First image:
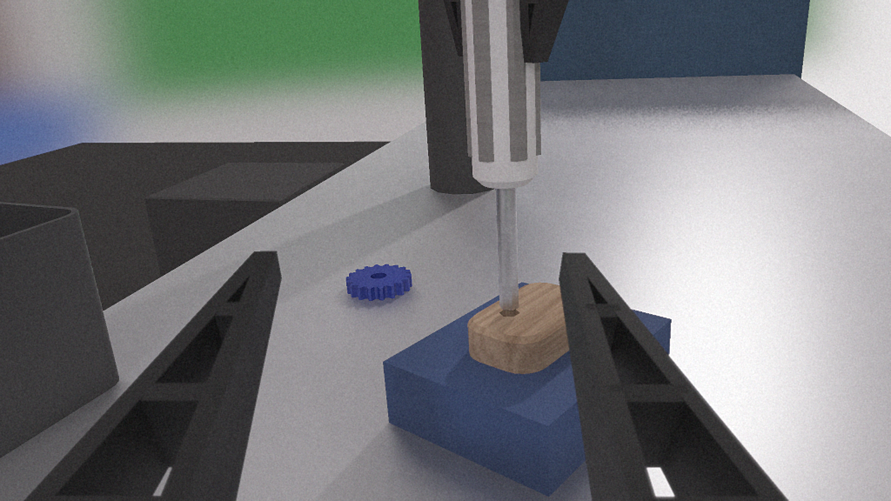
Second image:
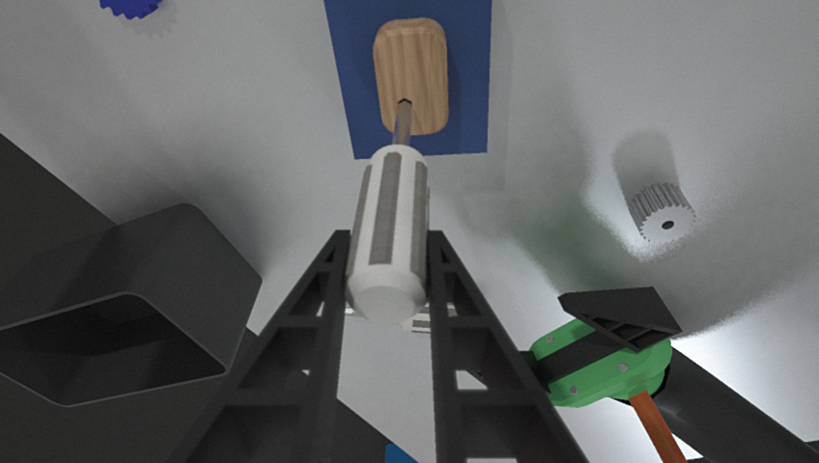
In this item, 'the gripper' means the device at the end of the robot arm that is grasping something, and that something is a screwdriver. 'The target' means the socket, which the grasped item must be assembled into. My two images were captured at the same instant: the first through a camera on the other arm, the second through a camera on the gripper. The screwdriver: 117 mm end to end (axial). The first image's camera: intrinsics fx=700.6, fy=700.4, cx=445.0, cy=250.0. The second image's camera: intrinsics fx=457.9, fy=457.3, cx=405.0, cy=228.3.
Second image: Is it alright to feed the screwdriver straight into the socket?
Not yet. Turn the screwdriver 5.8° anticlockwise, as seen from its tail end. Then guide it straight in.
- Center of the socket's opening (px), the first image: (509, 312)
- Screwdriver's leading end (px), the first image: (509, 307)
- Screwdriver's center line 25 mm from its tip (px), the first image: (507, 245)
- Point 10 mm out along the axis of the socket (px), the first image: (508, 288)
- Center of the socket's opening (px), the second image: (404, 105)
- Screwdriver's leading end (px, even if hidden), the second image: (404, 107)
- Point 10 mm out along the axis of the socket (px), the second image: (403, 115)
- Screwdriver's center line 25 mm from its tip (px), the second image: (401, 135)
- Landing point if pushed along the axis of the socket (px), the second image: (404, 105)
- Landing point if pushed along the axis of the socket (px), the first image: (509, 312)
